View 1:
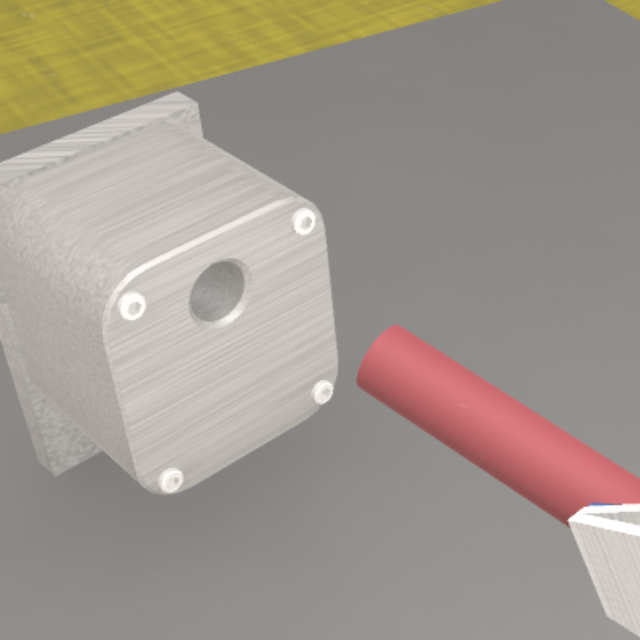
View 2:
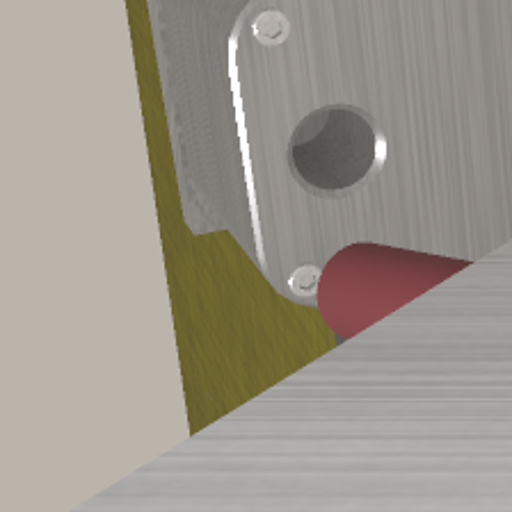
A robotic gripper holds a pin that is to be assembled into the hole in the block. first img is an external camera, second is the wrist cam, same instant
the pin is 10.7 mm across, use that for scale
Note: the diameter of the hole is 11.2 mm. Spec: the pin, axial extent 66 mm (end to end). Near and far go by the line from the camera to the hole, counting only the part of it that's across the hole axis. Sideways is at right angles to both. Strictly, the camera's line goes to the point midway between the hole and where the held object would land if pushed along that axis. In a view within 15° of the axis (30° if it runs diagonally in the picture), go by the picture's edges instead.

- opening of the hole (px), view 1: (221, 294)
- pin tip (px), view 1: (380, 356)
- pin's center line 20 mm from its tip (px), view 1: (492, 430)
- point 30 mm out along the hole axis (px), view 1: (333, 373)
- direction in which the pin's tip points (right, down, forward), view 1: [-0.79, -0.52, 0.33]
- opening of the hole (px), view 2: (337, 151)
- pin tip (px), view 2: (362, 291)
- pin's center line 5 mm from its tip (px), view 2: (386, 296)
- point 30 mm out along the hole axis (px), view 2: (416, 225)
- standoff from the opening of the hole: 4.3 cm
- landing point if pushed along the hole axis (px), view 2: (255, 172)
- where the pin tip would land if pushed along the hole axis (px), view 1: (208, 242)

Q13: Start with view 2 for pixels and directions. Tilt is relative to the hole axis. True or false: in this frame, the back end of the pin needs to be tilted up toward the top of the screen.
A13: False

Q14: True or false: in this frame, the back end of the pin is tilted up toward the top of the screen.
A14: True

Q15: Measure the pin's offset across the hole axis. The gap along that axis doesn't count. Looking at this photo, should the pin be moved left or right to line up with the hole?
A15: It should be moved right.

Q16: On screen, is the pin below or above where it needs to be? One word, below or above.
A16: below

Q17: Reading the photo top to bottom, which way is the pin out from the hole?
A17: Toward the bottom

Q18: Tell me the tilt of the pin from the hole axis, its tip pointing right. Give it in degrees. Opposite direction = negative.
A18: -13

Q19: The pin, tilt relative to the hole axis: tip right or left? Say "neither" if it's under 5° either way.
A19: left

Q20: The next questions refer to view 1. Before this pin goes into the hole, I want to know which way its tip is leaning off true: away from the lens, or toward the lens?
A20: Toward the lens

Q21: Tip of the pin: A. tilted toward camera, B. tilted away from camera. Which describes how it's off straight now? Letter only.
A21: A
